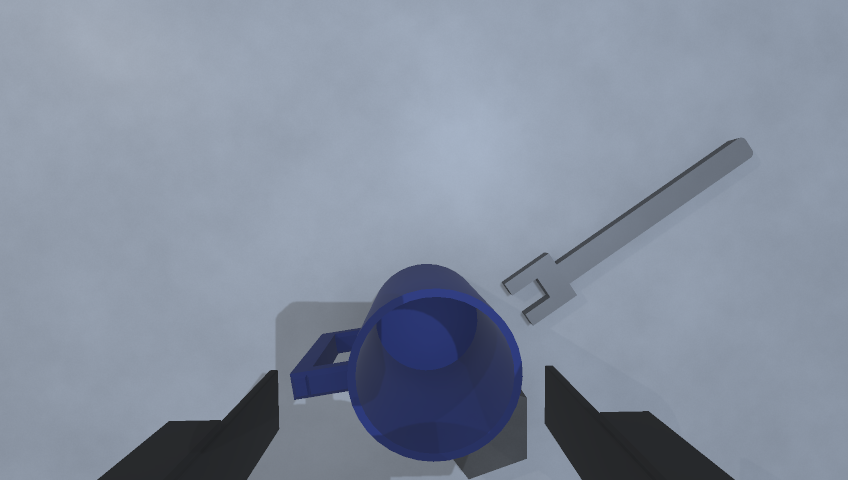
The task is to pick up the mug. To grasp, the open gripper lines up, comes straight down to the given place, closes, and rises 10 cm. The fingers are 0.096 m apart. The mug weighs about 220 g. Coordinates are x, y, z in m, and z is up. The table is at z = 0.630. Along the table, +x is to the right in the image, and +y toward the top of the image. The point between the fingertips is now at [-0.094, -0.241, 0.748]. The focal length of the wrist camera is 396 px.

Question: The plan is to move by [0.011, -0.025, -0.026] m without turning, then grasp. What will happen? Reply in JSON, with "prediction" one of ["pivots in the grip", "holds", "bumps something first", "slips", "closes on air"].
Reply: {"prediction": "holds"}

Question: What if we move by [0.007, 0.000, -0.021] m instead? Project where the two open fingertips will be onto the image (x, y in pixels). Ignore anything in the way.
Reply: [312, 376] and [542, 372]

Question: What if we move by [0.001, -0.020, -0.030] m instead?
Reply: [305, 413] and [523, 408]
